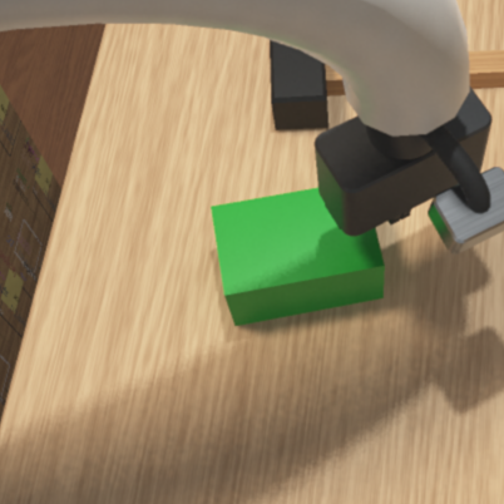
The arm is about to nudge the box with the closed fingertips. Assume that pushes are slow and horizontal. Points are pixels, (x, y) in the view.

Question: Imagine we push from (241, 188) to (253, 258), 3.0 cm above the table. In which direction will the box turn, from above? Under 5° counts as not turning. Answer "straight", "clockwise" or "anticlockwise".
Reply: anticlockwise
